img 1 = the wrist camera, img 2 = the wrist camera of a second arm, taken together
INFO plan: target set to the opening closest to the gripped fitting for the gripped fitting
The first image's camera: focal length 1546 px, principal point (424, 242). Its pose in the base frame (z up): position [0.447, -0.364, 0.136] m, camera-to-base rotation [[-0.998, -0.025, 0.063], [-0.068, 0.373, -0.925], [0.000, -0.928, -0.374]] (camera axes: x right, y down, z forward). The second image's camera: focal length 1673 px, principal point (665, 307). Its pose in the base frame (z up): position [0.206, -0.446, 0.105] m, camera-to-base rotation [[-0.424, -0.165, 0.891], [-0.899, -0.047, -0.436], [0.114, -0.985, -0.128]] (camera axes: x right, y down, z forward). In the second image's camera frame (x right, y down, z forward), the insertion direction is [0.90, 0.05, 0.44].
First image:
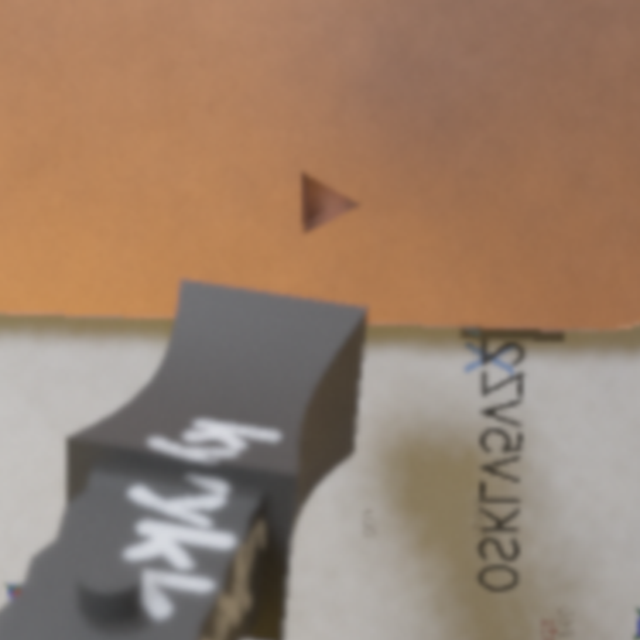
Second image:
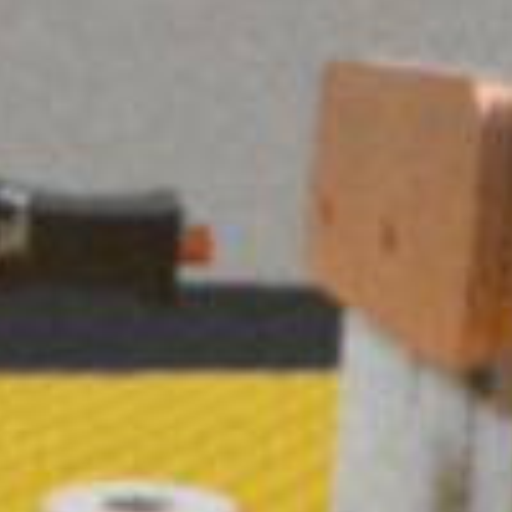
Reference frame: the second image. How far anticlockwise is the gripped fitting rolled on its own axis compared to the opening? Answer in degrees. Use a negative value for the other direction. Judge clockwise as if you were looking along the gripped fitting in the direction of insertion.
-6

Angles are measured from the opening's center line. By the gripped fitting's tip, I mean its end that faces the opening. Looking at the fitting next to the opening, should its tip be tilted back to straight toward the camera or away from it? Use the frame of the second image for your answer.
Its tip should be tilted back away from the camera.

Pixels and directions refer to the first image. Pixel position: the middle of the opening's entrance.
(321, 204)

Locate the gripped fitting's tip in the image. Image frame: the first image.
(281, 343)

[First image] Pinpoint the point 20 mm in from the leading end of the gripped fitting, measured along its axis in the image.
(227, 447)

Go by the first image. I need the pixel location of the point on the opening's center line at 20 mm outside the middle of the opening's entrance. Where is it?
(295, 274)

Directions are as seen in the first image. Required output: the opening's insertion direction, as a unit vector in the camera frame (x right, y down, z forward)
[0.07, -0.37, 0.93]

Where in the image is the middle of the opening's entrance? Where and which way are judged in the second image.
(388, 238)

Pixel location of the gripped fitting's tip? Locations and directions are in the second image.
(210, 249)

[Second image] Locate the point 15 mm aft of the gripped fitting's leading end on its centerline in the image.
(108, 242)

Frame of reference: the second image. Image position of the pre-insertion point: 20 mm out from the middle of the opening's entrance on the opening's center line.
(265, 230)

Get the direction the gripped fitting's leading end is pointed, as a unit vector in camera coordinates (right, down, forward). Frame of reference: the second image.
[0.93, 0.05, 0.37]

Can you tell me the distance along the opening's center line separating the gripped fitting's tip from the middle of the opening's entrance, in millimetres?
28

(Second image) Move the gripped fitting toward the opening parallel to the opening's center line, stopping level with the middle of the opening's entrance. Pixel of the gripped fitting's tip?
(386, 259)

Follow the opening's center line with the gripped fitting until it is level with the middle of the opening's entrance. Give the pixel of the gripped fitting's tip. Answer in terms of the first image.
(320, 233)

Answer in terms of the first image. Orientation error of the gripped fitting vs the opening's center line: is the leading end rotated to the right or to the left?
right

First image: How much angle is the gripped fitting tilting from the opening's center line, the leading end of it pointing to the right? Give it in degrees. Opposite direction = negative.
4

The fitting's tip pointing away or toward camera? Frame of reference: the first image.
toward

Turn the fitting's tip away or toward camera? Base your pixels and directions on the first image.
away
